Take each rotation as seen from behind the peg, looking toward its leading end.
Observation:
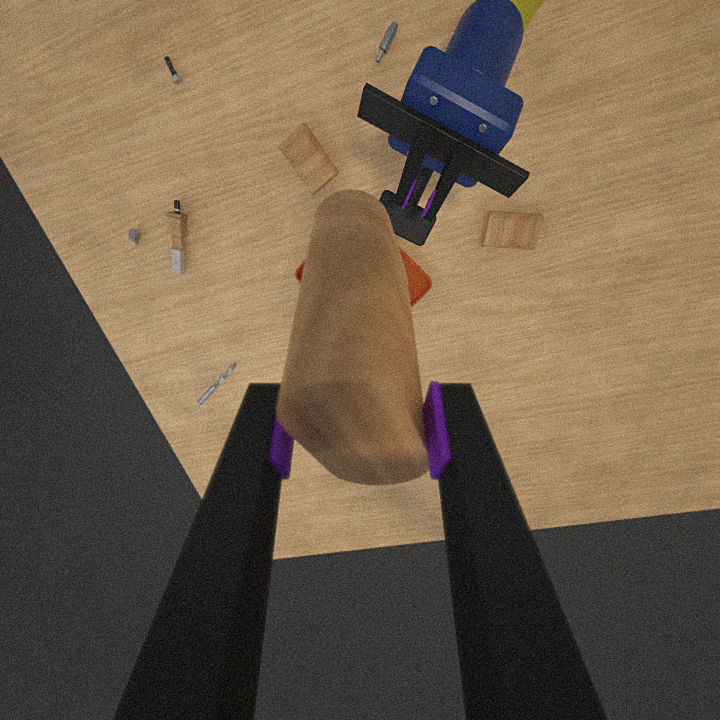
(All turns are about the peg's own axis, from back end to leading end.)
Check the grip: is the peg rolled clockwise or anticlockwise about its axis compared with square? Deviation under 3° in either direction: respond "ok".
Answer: Anticlockwise

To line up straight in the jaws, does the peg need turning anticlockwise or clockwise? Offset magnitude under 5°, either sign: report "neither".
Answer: Clockwise
